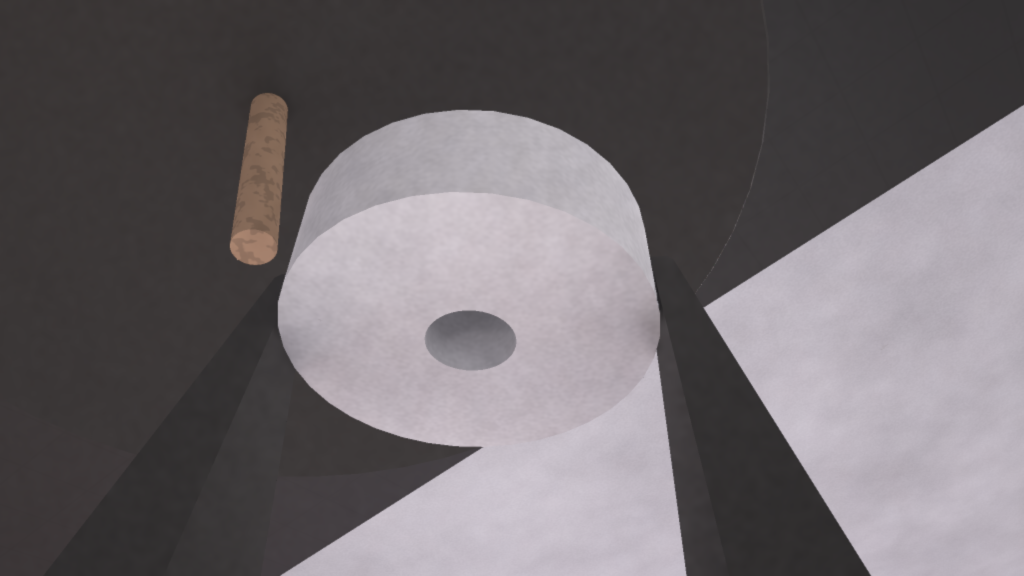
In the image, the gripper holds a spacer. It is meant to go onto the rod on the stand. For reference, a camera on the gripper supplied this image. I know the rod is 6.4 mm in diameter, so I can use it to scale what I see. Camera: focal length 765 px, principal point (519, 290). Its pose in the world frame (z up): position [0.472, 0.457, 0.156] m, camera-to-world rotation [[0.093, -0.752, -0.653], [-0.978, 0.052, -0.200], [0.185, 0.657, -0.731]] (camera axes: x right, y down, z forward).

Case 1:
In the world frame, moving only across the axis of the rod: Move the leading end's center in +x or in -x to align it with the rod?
-x

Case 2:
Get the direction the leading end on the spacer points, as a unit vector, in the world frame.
[0.08, -0.17, -0.98]

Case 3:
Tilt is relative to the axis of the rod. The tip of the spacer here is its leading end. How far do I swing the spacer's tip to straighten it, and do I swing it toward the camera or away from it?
4°, away from the camera

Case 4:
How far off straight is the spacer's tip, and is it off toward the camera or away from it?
4°, toward the camera

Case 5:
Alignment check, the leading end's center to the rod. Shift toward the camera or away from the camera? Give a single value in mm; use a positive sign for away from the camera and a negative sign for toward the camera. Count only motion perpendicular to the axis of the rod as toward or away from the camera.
7.4

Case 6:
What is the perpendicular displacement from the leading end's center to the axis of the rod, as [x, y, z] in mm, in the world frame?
[-7.3, 29.6, 0.0]

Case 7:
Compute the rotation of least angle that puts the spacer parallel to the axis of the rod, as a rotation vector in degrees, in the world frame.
[10, 4, 0]

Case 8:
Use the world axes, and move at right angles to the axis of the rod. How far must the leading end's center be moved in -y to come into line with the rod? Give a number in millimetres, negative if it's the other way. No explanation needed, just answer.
-29.6

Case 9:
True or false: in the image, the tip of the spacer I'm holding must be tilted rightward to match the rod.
False

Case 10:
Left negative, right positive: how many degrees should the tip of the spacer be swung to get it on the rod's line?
-10°
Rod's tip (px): (253, 247)
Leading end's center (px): (475, 255)
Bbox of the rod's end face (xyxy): [230, 229, 277, 264]
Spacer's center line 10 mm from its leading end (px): (472, 311)
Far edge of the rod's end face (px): (256, 264)
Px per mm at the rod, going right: 7.4
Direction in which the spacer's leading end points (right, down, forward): [0.00, -0.71, 0.70]
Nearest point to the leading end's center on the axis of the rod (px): (247, 309)
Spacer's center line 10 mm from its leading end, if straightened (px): (486, 306)
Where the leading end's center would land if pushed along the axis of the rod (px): (462, 198)
